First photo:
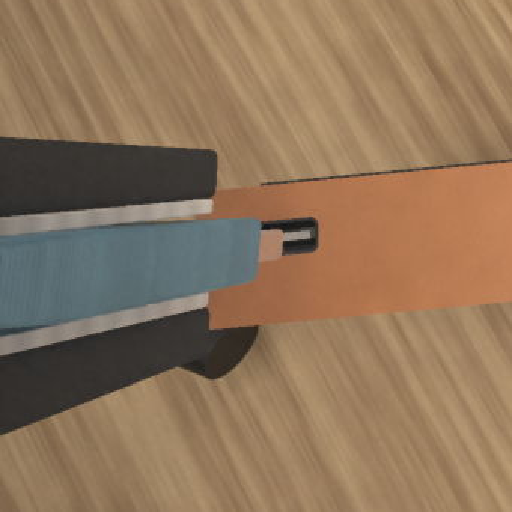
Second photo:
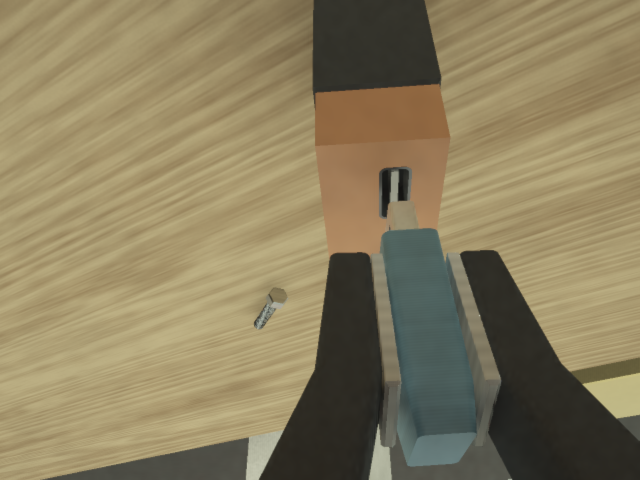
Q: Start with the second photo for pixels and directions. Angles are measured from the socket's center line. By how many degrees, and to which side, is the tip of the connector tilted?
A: 3° to the left
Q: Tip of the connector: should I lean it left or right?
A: Right.
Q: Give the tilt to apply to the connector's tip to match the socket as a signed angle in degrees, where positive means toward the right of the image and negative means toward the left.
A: +3°
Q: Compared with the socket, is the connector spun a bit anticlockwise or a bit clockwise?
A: clockwise
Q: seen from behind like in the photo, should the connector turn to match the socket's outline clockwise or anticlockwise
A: anticlockwise
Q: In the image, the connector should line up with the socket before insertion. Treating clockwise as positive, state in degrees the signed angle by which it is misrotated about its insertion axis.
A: +3°
